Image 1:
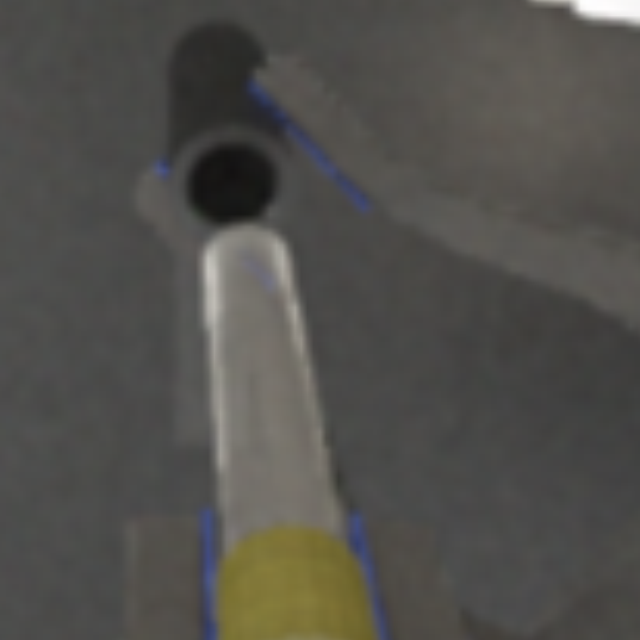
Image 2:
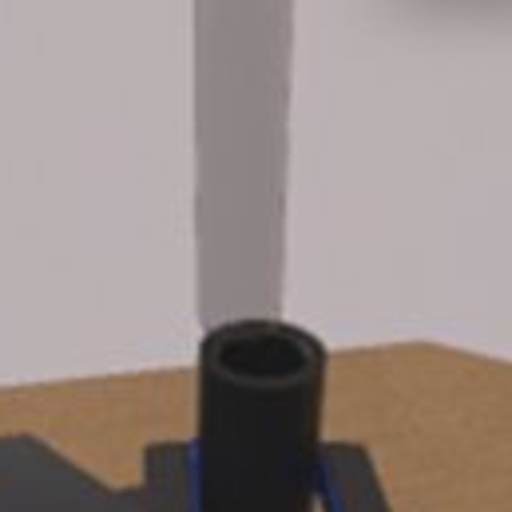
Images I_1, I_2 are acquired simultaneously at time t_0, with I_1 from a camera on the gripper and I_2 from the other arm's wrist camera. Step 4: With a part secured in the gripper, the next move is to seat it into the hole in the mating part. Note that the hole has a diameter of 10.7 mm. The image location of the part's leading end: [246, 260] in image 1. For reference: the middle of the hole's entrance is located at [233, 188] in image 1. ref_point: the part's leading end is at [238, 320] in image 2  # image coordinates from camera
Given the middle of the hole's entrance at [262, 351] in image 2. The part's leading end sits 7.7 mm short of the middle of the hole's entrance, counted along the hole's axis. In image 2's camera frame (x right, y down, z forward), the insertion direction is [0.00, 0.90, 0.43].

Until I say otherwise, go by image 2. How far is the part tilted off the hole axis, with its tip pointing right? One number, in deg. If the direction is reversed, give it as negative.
1.0

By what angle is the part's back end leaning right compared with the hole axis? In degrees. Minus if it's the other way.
-1.0

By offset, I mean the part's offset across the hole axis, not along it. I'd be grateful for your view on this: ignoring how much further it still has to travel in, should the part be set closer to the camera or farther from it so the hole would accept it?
farther

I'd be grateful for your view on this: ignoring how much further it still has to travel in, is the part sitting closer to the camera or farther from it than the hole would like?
closer

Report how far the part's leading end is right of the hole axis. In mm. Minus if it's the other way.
-3

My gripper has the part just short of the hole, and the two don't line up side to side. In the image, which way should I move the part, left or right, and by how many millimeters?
Right, 3 mm

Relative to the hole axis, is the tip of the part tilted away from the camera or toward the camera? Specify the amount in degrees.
Away, 1.7°
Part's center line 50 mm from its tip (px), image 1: [274, 478]
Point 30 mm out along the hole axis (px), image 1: [244, 278]
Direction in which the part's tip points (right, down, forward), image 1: [0.01, -0.34, 0.94]
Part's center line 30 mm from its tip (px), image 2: [242, 69]
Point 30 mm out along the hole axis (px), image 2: [273, 121]
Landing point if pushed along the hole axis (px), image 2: [236, 376]
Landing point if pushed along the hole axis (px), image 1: [243, 237]
